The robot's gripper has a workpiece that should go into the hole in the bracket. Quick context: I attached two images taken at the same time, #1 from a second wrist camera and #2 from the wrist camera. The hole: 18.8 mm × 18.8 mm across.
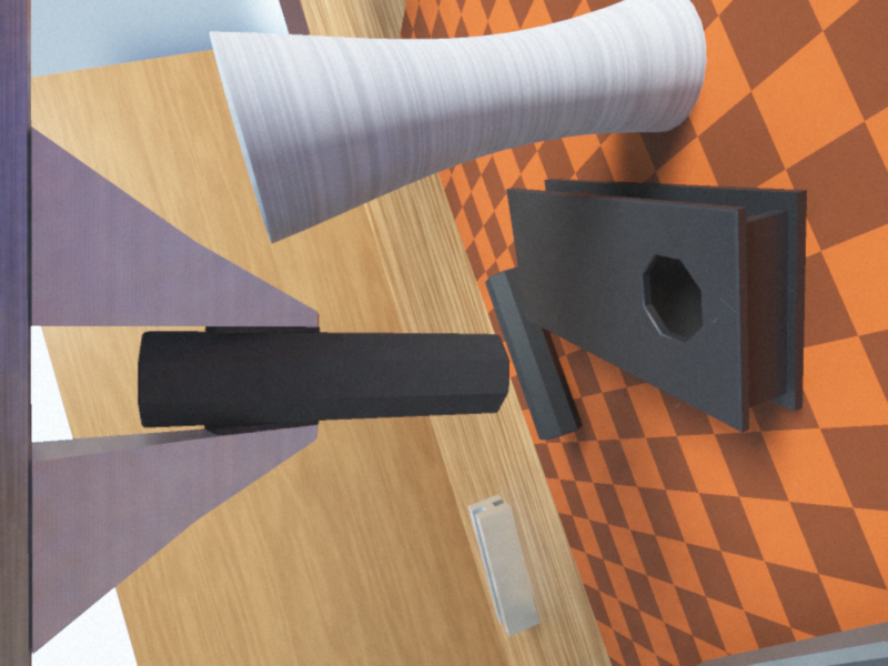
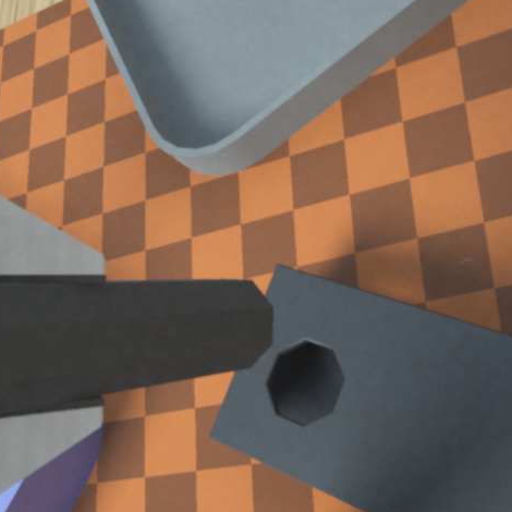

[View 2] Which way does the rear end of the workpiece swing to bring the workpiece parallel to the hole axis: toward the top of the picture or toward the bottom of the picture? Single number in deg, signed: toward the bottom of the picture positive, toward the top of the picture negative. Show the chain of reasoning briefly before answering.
Tip at (238, 322)
50 mm back along its center line: (16, 343)
If it were straight, that would be at (48, 235)
The difference has a component of 112.1 px toward the bottom of the picture
At about 7.53 px/mm, that's 112.1 / 7.53 = 14.9 mm
Its rear end leans asin(14.9 / 50) = 17° that way, so its tip points toward the top of the picture
Answer: -17
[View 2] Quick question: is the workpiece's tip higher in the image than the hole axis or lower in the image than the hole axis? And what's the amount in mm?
Higher, 5.9 mm
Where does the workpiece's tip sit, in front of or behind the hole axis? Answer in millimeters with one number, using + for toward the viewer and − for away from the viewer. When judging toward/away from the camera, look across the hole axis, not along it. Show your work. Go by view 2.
View 2: tip at (238, 322), hole at (304, 381)
View 1: tip at (493, 372), hole at (669, 299)
Let g be the gap along the axis, d the offset away from view 2's camera, and s the offset downward in view 2
s ≈ -5.9 mm
In view 2 it looks 15.3 mm out along the axis: 0.47 g + 0.88 d + 0.03 s = 15.3
In view 1 it looks 38.0 mm out along the axis: 0.81 g - 0.53 d - 0.25 s = 38.0
Solving: g = 41.9 mm, d = -4.8 mm
Answer: 4.8
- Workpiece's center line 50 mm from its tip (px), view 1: (246, 376)
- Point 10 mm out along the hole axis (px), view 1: (631, 311)
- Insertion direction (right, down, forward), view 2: [0.47, 0.27, 0.84]
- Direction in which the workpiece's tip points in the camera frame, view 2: [0.56, -0.01, 0.83]
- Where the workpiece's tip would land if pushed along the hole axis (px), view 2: (330, 364)
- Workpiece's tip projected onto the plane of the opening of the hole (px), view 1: (656, 318)
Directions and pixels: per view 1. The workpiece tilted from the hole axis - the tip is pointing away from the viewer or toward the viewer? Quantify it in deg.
Away, 7°
